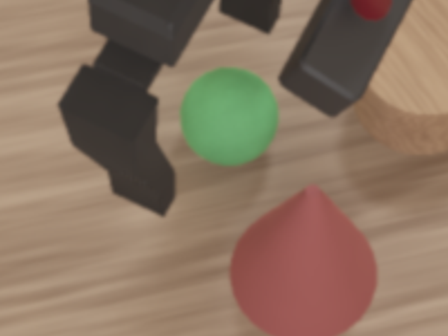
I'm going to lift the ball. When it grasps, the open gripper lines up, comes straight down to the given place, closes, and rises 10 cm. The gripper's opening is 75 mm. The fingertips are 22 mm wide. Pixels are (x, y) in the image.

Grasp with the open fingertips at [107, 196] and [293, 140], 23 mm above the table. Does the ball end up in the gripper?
No
